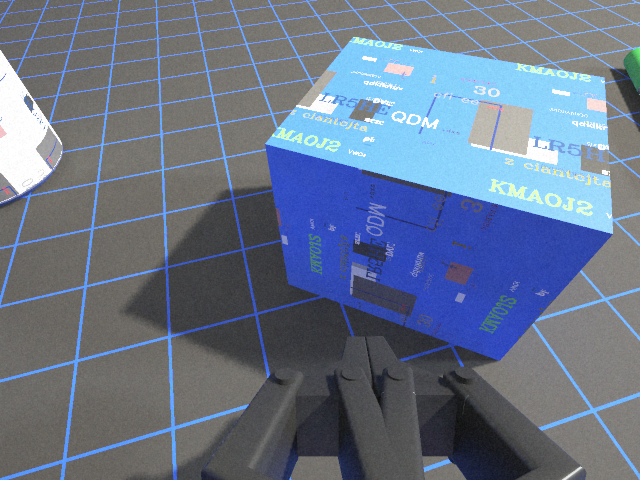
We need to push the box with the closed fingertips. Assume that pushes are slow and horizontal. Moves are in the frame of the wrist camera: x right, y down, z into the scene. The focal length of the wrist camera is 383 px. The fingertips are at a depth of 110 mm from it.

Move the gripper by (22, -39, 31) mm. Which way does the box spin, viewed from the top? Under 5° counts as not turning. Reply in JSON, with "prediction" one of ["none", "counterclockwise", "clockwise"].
{"prediction": "none"}

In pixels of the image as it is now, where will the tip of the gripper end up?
(413, 228)

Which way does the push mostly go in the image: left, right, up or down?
up
